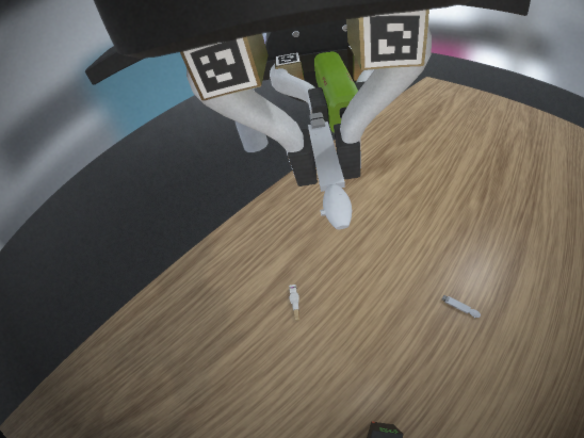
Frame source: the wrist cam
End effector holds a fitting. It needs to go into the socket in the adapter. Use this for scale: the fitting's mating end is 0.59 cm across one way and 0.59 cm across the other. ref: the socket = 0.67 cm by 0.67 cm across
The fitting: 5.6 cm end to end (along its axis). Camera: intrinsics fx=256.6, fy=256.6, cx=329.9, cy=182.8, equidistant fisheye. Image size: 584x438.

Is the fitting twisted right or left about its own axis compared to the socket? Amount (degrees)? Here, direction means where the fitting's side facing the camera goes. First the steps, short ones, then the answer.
Across its leading end, its midline runs from (309, 119) to (322, 116)
Matched to the socket, that would run from (309, 119) to (322, 116)
So it's rolled about 0°
Answer: 0 deg

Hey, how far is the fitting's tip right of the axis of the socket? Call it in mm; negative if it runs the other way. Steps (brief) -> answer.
Leading end at (316, 118), socket at (346, 112)
Gap along the axis ≈ 5.9 mm
Pushed straight in, it lands at (314, 110)
Its miss has a component of 30.0 px left
Scale that way ≈ 2.11 px/mm
Offset = 30.0 / 2.11 = 14.2 mm
Answer: -14.2

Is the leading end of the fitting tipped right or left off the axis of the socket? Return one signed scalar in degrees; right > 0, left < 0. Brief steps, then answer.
Leading end at (316, 118)
50 mm back along its center line: (338, 212)
If it were straight, that would be at (338, 212)
The difference has a component of 0.0 px left
At about 3.09 px/mm, that's 0.0 / 3.09 = 0.0 mm
Its rear end leans asin(0.0 / 50) = 0° that way
Answer: 0

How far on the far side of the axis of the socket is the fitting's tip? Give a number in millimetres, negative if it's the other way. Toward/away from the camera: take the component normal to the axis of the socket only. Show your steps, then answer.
Leading end at (316, 118), socket at (346, 112)
Gap along the axis ≈ 5.9 mm
Pushed straight in, it lands at (314, 110)
Its miss has a component of 11.6 px towards the camera
Scale that way ≈ 1.66 px/mm
Offset = 11.6 / 1.66 = 7.0 mm
Answer: -7.0

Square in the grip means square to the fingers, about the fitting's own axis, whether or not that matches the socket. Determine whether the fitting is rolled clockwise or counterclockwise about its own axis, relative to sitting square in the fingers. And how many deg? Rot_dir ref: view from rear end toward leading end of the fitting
clockwise, 2 deg
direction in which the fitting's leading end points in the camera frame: [-0.18, -0.77, 0.61]
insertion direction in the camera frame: [-0.18, -0.77, 0.61]
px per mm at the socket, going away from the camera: 1.6
